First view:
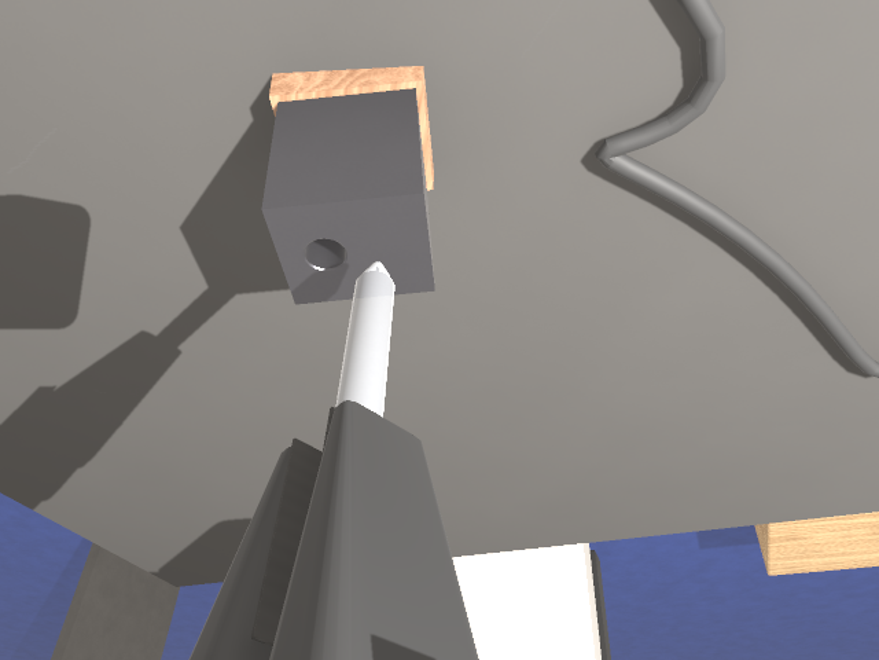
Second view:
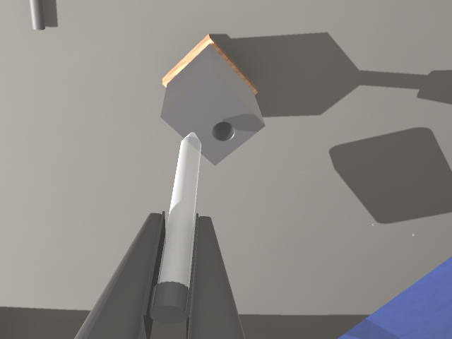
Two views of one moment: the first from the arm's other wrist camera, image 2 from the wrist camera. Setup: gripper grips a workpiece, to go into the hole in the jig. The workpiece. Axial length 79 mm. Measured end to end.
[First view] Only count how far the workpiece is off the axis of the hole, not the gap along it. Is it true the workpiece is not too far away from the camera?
Yes
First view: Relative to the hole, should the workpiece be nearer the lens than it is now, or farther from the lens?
Farther
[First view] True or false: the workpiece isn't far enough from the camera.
True
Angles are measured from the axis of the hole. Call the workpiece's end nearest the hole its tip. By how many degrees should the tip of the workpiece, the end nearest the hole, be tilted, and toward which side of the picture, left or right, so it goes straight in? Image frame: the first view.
5° to the left
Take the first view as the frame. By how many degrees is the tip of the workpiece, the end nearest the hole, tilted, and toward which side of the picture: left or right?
5° to the right
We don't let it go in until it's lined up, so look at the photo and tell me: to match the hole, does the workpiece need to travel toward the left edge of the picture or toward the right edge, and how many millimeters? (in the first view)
Toward the left edge, 11.9 mm
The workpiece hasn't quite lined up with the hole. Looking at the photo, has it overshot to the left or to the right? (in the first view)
It has overshot to the right.
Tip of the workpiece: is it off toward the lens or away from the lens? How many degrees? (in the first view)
Away from the lens, 8°
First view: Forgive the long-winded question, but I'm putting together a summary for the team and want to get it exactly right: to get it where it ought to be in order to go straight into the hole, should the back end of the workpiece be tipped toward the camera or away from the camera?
Away
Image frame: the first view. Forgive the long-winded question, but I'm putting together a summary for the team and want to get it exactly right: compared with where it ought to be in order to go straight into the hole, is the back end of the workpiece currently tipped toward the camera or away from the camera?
Toward
